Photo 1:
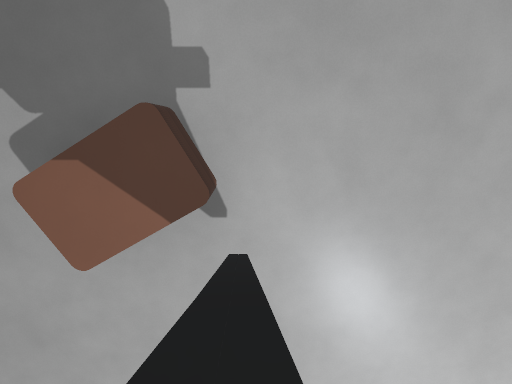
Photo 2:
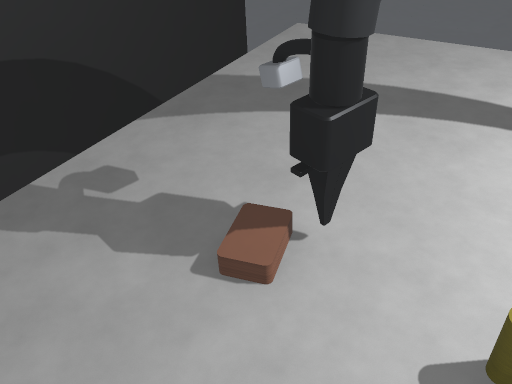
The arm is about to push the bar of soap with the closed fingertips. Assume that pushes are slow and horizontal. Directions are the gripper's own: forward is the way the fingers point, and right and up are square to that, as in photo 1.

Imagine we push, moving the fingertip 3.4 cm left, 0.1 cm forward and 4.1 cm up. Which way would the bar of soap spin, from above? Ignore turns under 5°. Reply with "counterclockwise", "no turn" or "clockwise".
counterclockwise

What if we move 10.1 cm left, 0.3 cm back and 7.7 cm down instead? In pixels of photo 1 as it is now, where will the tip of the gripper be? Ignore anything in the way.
(85, 365)

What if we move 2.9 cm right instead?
(288, 256)

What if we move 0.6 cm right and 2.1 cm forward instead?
(249, 240)

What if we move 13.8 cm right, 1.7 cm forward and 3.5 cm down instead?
(442, 289)

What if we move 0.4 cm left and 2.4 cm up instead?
(230, 218)

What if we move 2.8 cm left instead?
(190, 257)
